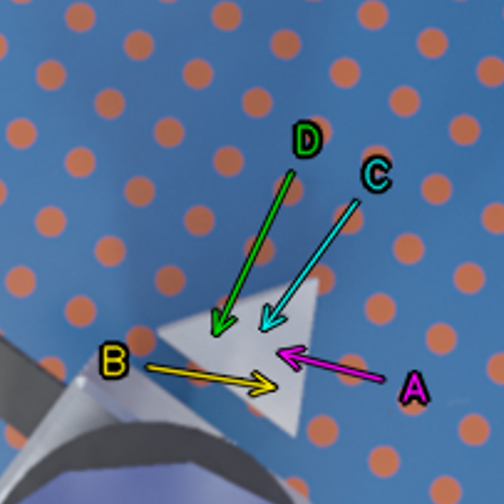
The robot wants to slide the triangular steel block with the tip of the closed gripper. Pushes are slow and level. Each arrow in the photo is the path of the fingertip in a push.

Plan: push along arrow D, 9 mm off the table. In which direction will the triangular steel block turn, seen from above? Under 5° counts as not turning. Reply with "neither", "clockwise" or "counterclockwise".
counterclockwise
